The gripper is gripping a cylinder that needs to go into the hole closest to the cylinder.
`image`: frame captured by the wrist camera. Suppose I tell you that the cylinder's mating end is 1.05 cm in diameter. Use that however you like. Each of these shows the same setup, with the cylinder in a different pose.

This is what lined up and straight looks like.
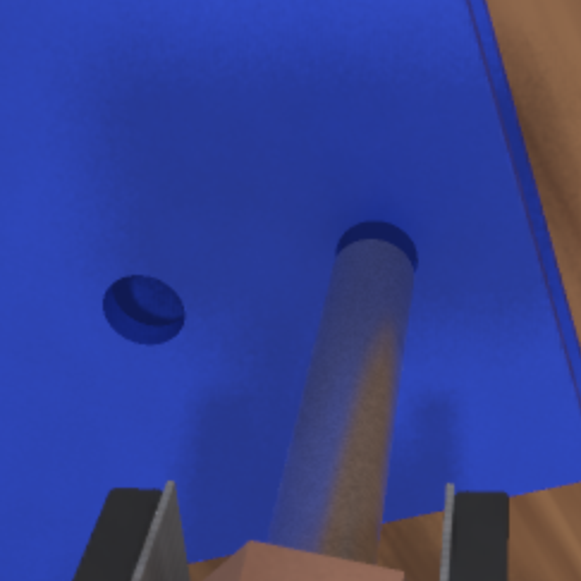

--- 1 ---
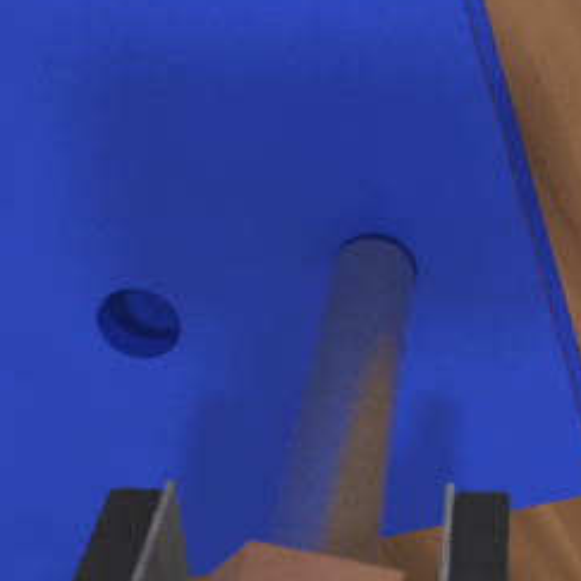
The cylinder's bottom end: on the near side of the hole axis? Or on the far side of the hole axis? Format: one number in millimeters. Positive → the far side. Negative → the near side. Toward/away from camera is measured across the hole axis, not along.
0.0

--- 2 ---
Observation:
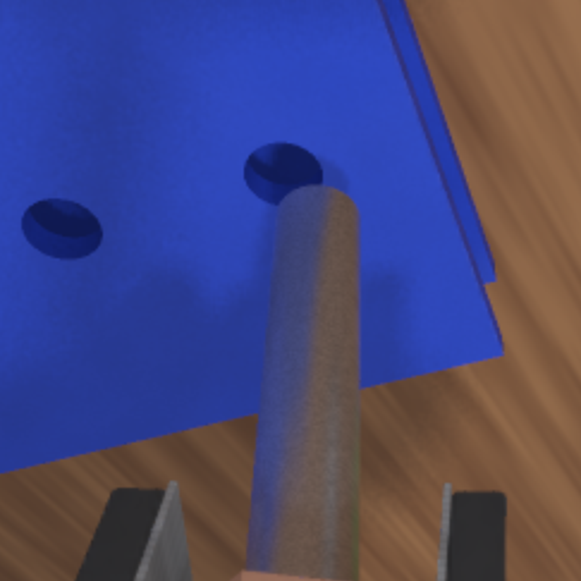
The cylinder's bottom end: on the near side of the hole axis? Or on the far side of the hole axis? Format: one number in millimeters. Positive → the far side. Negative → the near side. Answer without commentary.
-8.3

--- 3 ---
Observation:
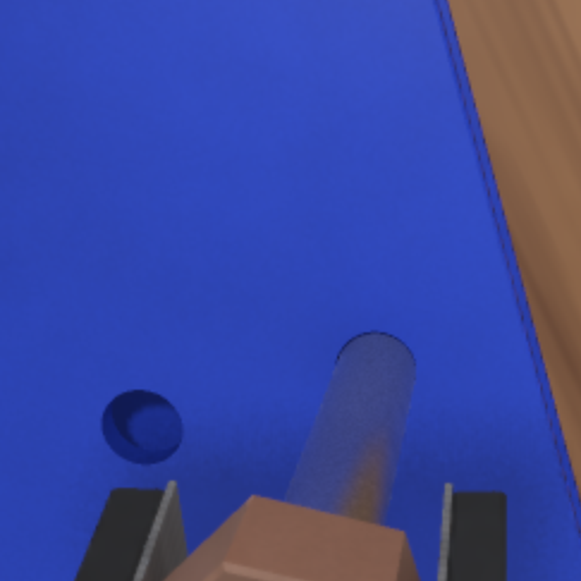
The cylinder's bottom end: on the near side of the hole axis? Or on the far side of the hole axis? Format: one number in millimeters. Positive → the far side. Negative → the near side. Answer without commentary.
0.0
